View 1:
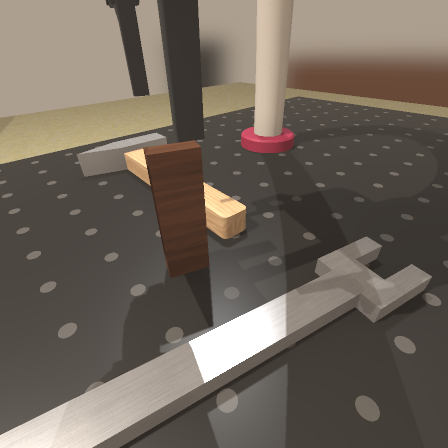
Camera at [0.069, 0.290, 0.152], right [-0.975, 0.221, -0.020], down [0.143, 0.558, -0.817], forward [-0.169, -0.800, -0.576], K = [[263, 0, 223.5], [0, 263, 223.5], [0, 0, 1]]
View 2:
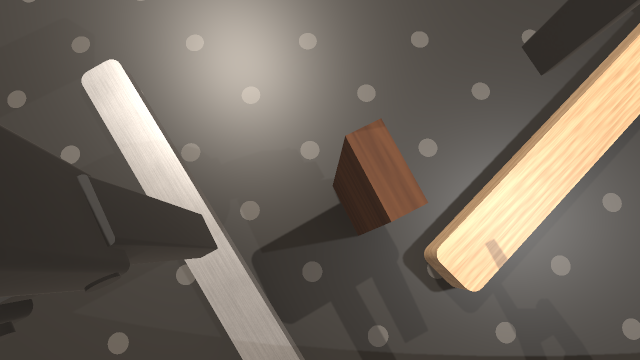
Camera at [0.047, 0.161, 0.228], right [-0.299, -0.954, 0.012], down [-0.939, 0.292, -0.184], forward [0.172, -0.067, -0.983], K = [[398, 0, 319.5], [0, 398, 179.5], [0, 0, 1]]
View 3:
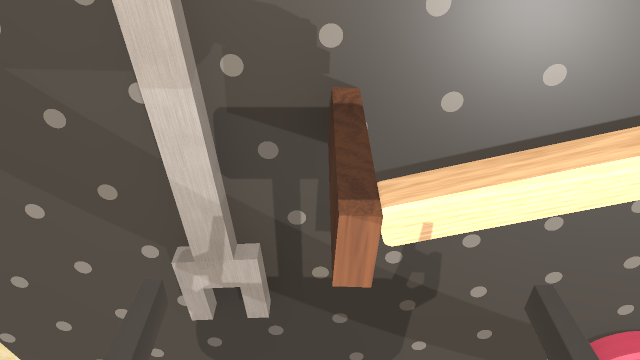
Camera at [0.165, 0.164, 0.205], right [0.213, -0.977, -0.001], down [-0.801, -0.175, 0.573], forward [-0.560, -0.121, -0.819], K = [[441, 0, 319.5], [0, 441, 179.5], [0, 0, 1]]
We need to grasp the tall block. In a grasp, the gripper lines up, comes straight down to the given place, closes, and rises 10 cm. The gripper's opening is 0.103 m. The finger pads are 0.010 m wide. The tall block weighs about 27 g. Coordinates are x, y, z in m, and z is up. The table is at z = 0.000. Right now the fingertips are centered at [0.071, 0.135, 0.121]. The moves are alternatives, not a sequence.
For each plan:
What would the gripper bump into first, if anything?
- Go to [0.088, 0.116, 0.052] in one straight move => Nothing
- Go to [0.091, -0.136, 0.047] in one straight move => Nothing
